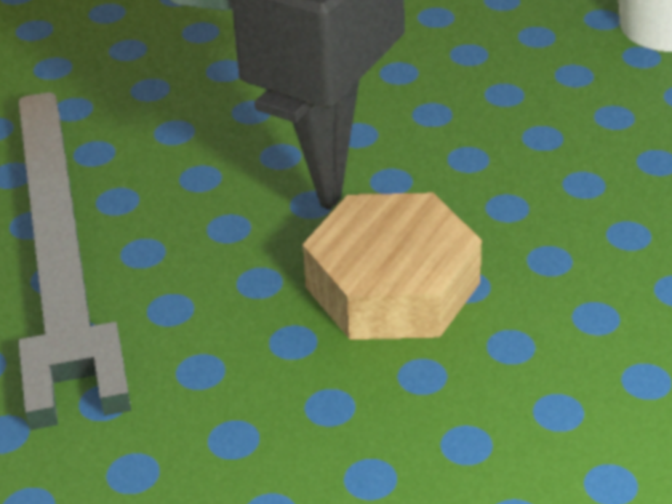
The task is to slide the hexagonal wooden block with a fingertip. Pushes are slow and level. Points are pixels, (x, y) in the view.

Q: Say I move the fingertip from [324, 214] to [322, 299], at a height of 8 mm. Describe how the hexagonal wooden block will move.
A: It slides, and turns counterclockwise by about 20° (seen from above).
